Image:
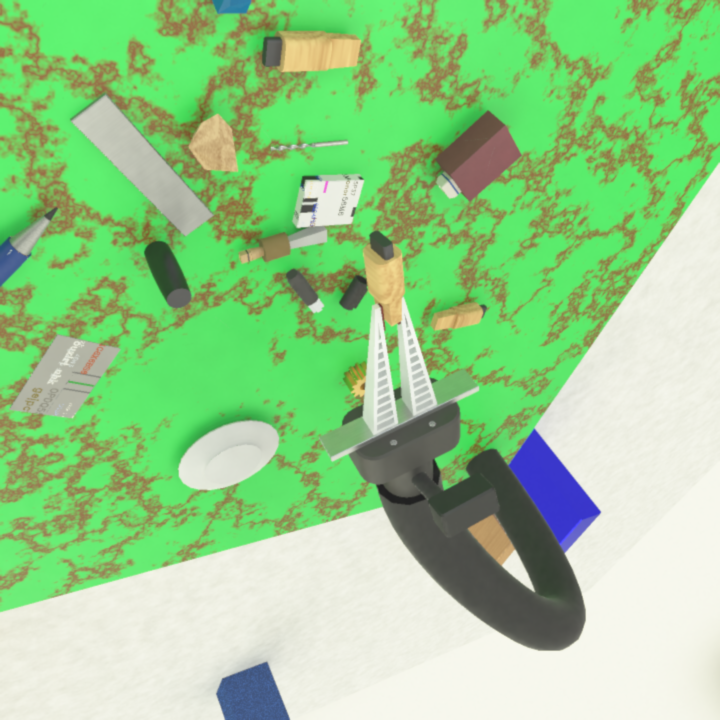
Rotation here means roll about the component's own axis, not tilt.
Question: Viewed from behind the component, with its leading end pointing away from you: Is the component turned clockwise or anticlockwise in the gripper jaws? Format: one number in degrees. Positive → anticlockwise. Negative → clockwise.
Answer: -8

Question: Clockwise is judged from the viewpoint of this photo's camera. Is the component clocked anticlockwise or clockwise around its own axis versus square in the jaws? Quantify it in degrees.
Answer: Anticlockwise, 8°
